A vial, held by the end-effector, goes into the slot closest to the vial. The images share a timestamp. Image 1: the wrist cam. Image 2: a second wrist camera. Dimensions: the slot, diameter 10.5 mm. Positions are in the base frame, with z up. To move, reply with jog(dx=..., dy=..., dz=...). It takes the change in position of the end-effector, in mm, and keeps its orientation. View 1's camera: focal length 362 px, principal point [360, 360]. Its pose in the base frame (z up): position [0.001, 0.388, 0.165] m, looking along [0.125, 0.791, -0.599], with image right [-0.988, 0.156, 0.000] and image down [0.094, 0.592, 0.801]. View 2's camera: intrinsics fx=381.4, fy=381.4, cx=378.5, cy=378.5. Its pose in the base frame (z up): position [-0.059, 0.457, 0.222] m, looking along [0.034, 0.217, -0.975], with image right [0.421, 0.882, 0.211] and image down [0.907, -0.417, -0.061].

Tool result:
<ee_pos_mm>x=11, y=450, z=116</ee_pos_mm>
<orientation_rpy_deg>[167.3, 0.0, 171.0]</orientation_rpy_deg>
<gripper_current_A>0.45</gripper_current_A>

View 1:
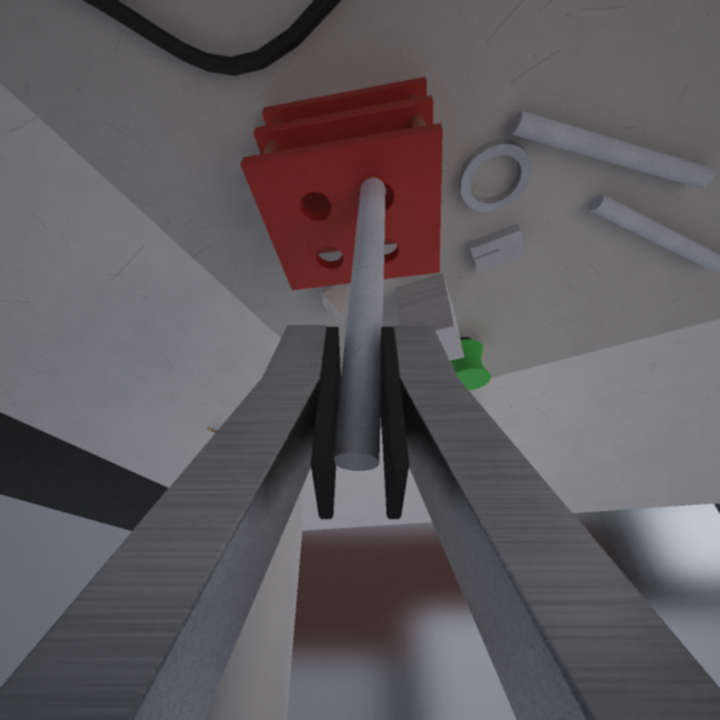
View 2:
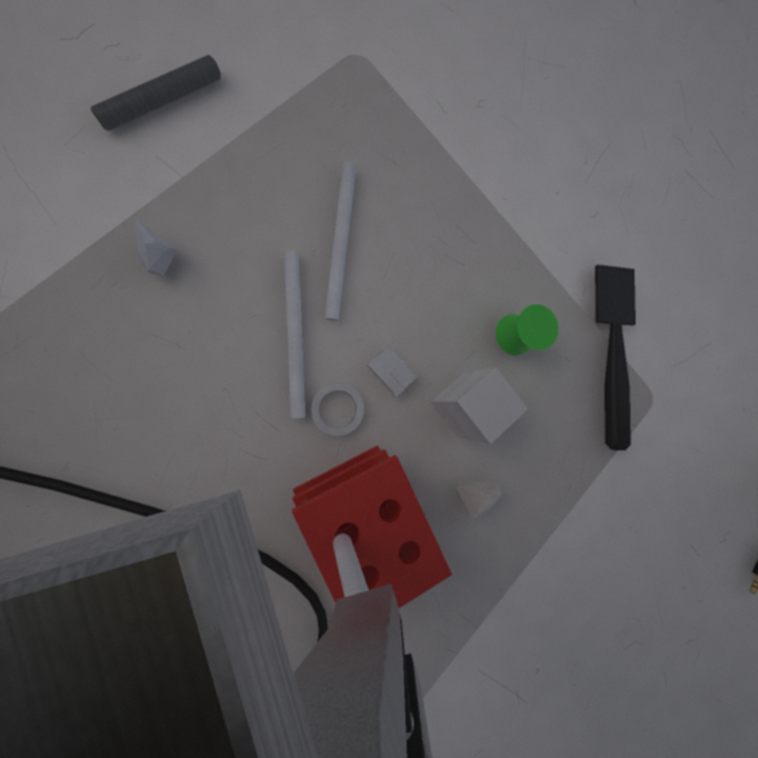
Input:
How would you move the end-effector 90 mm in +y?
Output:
jog(dx=0, dy=90, dz=0)
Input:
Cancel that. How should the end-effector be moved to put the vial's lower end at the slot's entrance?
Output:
jog(dx=-1, dy=4, dz=0)
